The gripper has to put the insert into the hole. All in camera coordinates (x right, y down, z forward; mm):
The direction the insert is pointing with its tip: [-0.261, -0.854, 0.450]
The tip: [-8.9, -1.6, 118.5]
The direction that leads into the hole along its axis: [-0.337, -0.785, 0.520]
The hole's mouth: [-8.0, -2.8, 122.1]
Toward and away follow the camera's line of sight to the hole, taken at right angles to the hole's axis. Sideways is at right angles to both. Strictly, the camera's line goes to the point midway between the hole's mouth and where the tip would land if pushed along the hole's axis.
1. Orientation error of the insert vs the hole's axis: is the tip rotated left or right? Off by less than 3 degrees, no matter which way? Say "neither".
right

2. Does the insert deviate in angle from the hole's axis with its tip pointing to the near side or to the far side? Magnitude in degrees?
5 degrees to the near side

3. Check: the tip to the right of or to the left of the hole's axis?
left

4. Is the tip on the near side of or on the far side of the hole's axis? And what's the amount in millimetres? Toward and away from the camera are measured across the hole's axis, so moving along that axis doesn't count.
3 mm to the near side
